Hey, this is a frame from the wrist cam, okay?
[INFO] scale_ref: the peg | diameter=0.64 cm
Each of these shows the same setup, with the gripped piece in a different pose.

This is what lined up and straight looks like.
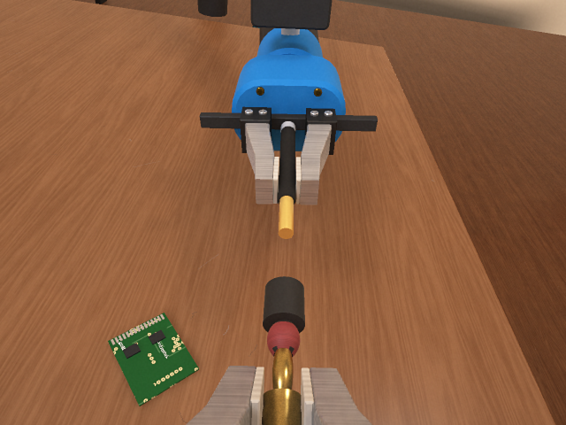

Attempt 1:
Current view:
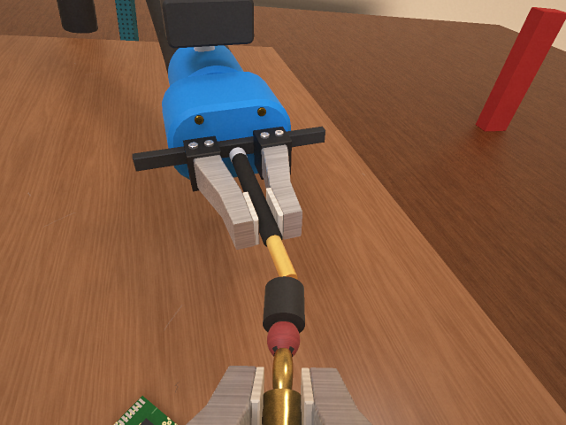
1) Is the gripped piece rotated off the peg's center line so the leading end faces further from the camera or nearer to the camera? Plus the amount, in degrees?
5° further

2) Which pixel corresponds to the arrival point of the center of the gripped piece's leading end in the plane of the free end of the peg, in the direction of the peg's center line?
[281, 279]

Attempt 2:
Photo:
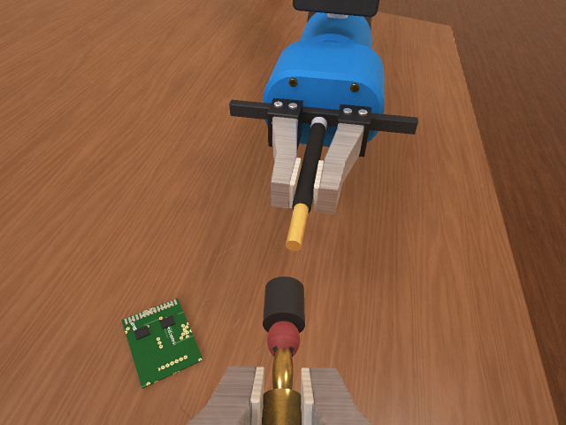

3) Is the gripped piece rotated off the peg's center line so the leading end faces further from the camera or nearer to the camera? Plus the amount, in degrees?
5° further

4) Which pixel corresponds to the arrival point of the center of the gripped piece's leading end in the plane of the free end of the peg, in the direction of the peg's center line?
[293, 245]
